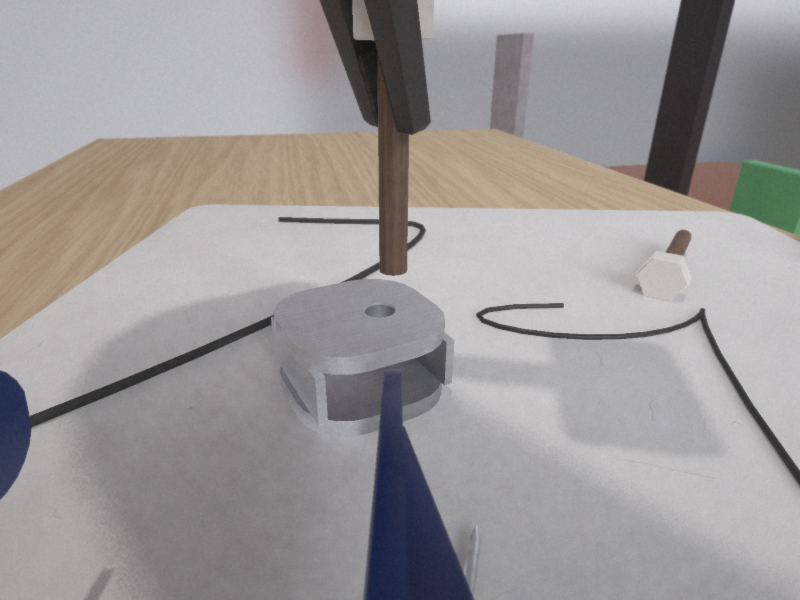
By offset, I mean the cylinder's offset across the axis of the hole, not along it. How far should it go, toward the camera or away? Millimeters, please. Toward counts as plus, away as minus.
-3.5 mm
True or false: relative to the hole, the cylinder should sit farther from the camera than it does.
True
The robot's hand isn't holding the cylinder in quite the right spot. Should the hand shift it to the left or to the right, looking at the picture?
It should shift it to the left.
